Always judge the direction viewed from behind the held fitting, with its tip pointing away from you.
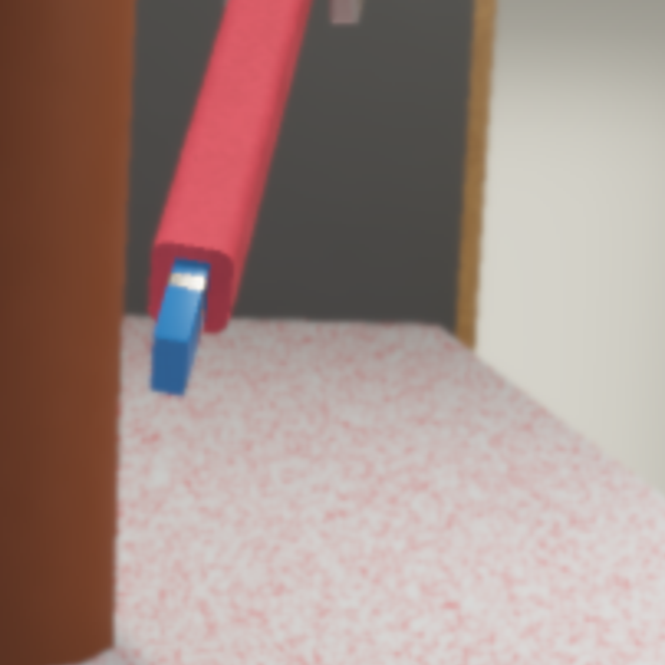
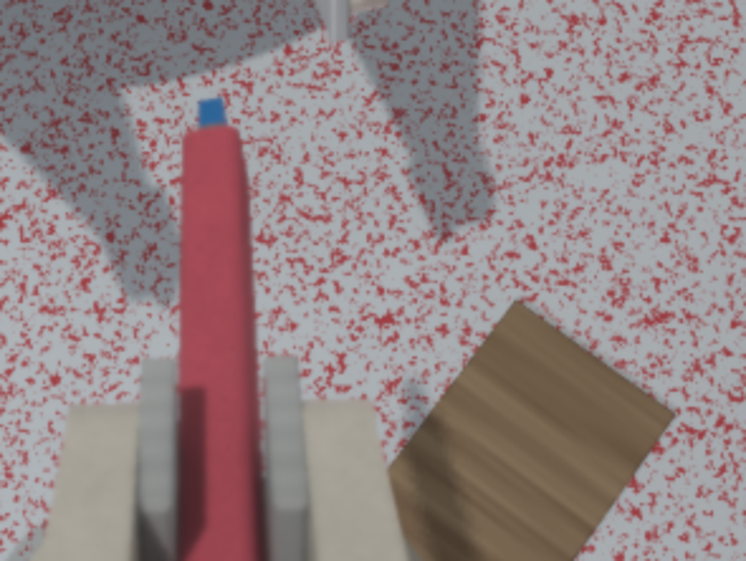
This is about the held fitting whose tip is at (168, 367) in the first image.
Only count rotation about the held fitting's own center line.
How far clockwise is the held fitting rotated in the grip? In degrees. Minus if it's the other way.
-9.1

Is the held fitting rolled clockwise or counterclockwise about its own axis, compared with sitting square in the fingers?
Counterclockwise

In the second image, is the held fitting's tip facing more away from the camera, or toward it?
Away
